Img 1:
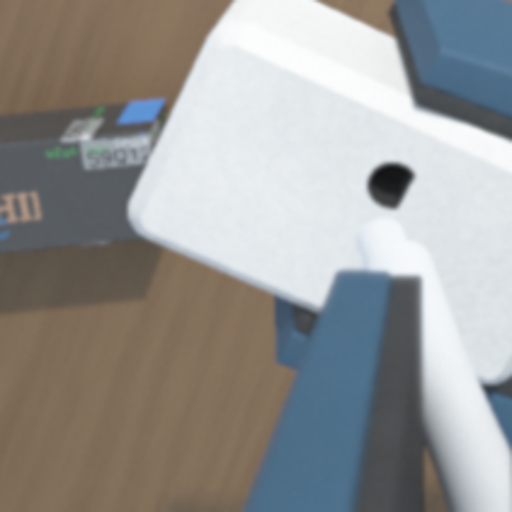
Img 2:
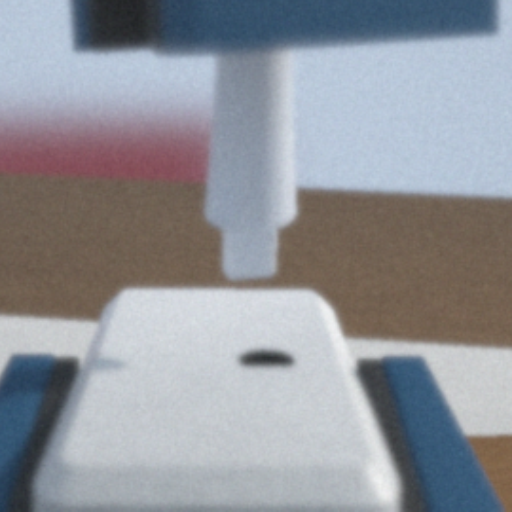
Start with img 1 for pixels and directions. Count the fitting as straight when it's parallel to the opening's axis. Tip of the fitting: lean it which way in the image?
Right

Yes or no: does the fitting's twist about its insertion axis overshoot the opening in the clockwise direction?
No

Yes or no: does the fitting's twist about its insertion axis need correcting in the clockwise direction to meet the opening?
Yes

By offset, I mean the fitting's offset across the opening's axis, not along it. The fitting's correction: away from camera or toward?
Toward the camera.

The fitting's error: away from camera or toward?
Away from the camera.

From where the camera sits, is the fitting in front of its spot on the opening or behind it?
behind

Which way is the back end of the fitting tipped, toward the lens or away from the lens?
Away from the lens

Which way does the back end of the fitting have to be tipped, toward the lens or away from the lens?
Toward the lens
